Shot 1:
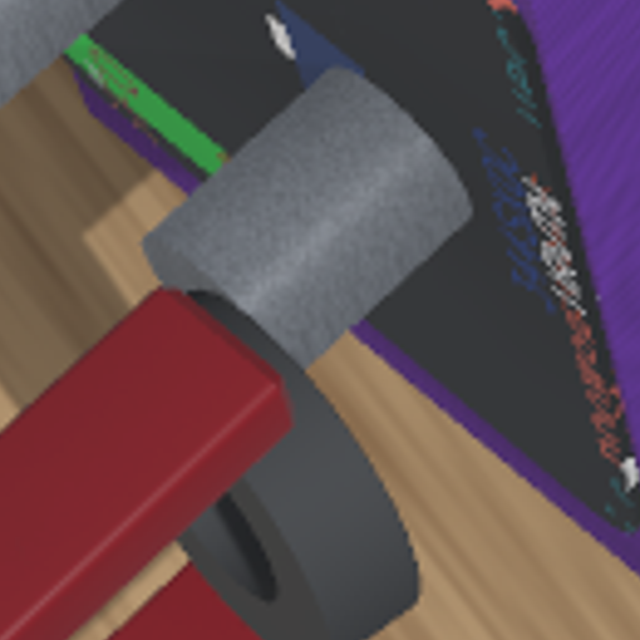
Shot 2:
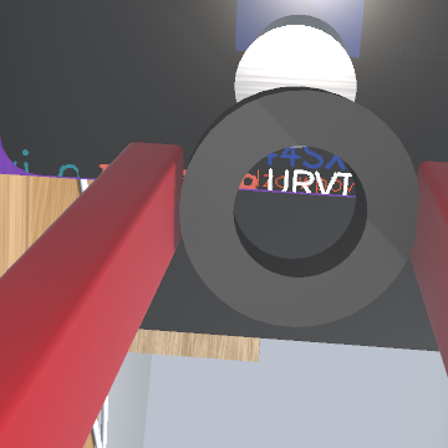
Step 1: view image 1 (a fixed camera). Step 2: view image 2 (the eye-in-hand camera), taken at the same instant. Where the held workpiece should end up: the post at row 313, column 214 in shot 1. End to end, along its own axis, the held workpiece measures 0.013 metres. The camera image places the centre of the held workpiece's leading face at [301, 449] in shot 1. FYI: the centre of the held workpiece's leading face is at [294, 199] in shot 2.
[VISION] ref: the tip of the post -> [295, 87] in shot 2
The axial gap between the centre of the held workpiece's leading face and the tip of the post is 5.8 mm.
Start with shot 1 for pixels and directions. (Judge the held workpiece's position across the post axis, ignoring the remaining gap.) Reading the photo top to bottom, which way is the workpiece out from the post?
Toward the bottom
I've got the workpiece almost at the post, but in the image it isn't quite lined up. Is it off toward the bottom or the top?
bottom
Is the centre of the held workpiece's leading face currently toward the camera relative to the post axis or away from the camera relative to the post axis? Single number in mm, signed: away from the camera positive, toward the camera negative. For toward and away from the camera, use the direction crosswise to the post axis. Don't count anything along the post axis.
-10.7
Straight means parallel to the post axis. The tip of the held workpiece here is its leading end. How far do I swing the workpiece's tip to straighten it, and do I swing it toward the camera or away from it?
3°, toward the camera
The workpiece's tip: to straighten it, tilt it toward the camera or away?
Toward, by 3°.
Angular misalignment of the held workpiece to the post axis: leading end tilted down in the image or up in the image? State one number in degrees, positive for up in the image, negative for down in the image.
-8
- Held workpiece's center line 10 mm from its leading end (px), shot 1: [231, 498]
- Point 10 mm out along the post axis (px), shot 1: [151, 370]
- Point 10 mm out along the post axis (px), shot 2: [294, 96]
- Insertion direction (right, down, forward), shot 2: [0.06, -0.33, 0.94]
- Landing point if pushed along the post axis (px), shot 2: [295, 191]
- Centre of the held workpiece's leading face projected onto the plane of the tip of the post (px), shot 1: [337, 415]
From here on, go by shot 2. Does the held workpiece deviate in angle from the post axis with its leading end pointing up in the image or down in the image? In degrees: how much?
Down, 5 degrees
